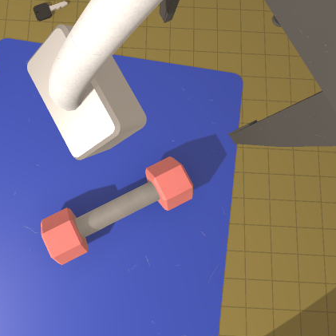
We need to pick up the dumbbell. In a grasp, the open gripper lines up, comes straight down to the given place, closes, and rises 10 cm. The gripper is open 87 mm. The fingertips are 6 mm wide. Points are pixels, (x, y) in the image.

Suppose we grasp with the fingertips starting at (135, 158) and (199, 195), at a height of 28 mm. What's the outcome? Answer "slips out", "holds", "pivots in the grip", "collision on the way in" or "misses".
slips out
